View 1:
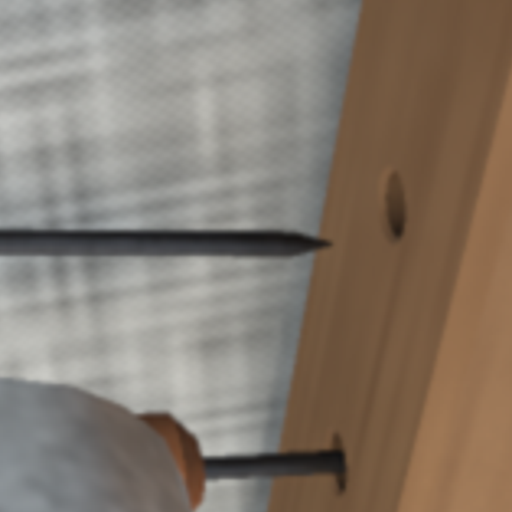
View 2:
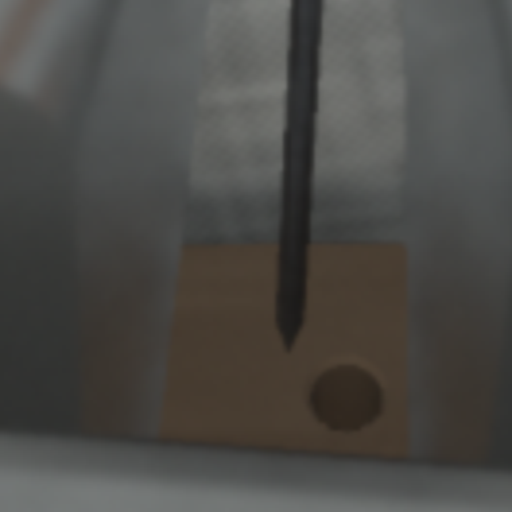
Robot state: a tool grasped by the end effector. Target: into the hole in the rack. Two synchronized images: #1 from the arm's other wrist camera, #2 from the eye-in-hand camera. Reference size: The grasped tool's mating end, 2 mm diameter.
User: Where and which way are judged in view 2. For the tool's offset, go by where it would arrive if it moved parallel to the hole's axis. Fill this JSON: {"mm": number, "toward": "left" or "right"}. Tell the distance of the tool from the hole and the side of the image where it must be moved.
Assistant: {"mm": 3.7, "toward": "right"}
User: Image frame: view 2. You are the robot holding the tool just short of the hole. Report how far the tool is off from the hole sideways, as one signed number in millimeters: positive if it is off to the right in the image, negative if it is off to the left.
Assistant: -3.7 mm
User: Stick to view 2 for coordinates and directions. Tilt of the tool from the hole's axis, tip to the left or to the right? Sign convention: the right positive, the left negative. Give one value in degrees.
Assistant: -5
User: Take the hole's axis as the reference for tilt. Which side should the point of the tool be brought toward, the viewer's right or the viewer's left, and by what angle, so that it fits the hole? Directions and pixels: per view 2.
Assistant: The viewer's right, 5°
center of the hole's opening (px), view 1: (391, 205)
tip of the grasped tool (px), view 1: (332, 244)
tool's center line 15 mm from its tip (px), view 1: (130, 242)
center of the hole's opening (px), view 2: (346, 392)
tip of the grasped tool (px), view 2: (288, 350)
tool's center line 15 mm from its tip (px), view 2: (297, 182)
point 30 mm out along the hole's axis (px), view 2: (328, 40)
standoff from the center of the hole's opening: 3.6 mm
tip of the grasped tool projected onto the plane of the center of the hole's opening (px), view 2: (291, 387)
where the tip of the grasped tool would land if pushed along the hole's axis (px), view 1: (381, 241)
